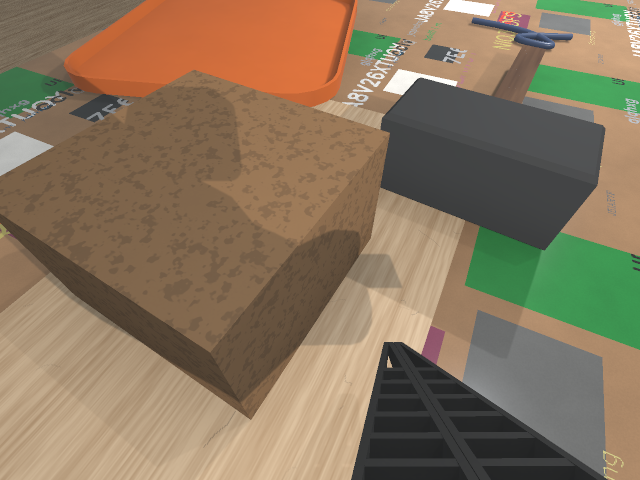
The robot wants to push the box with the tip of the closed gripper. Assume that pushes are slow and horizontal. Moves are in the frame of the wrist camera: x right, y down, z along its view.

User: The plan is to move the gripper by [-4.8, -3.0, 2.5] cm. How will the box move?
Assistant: It slides along with almost no turn.
